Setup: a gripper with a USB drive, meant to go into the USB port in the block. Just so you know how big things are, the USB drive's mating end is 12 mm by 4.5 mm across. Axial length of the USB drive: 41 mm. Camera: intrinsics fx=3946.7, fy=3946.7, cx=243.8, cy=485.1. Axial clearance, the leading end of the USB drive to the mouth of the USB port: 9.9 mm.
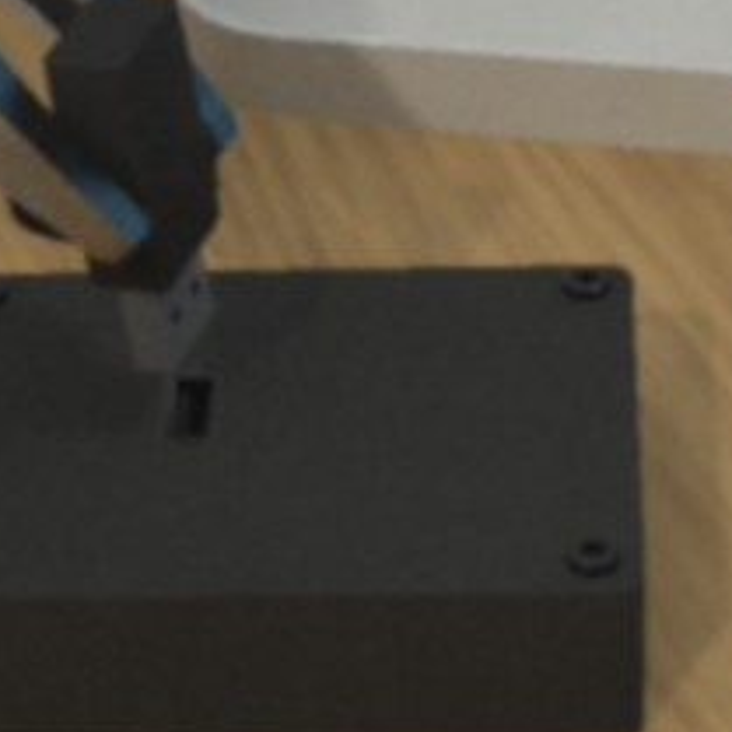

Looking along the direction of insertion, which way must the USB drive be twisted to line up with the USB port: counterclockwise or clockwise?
counterclockwise
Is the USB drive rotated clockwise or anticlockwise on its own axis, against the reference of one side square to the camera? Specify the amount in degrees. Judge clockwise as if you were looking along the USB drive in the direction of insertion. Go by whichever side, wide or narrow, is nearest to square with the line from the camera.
31 degrees clockwise
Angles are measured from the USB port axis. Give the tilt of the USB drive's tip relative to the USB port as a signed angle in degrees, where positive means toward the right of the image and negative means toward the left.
+6°
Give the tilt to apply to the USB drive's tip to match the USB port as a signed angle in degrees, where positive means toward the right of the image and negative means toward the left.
-6°
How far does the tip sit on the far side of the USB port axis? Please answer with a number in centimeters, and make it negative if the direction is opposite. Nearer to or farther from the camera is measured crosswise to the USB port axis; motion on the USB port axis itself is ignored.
-0.12
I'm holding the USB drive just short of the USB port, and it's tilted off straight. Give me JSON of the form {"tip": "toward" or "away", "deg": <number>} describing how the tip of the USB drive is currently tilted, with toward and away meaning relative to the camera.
{"tip": "away", "deg": 3}
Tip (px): (175, 340)
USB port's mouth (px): (189, 408)
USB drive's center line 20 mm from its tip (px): (144, 191)
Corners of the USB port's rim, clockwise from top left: (172, 379), (214, 378), (207, 438), (164, 439)
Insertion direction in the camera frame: [0.05, 0.82, 0.57]
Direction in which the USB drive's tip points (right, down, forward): [0.16, 0.78, 0.61]
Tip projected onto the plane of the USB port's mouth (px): (181, 415)
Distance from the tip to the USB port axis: 0.16 cm
